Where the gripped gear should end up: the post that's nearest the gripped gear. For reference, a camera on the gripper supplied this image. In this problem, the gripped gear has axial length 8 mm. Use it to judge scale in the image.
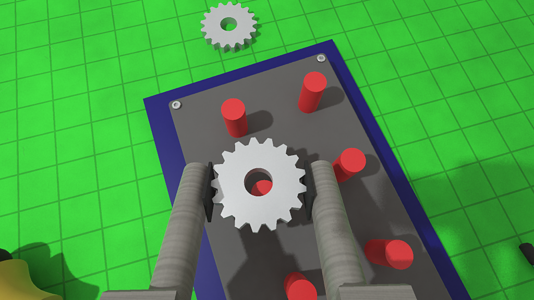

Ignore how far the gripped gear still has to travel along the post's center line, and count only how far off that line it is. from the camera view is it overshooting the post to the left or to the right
to the left

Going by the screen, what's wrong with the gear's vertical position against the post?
It's high

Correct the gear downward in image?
Yes
